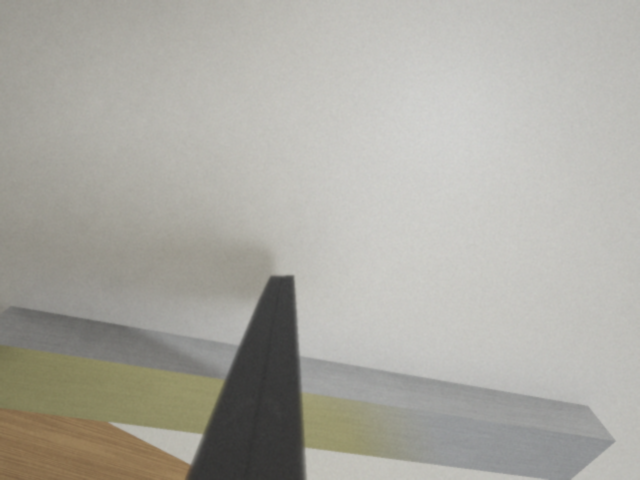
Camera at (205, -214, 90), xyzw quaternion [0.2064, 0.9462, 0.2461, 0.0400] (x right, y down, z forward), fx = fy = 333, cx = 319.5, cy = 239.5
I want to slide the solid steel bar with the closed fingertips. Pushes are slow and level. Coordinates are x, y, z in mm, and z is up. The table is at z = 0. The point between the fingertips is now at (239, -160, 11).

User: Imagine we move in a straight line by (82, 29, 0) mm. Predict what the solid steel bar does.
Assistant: It slides, and turns counterclockwise by about 20° (seen from above).
